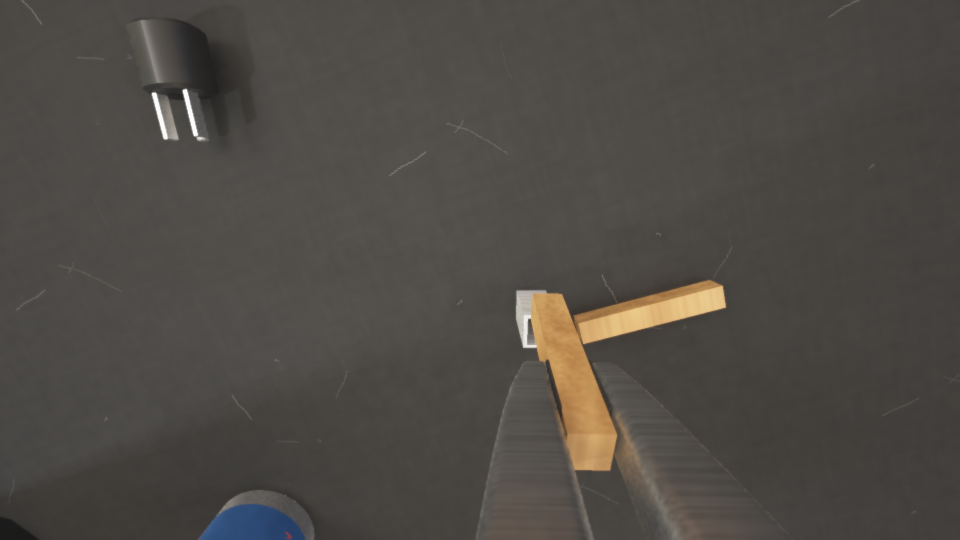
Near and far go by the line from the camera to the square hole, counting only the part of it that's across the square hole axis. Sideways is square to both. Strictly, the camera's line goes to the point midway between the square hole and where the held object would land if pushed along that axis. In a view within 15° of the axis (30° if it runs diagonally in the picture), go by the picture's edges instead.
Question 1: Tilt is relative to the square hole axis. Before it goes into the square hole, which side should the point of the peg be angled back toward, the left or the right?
It should be angled back toward the left.
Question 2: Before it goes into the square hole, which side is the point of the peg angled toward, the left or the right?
It's angled toward the right.
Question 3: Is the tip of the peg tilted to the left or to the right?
The tip is tilted to the right.
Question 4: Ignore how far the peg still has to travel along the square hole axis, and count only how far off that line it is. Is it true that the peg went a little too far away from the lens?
No
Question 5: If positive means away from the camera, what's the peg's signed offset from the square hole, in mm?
-13 mm
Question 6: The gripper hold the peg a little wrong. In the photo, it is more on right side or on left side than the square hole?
Right side
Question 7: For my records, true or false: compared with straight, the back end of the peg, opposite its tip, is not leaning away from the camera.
False
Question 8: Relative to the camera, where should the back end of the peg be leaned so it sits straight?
Toward the camera
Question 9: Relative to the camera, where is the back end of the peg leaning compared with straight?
Away from the camera
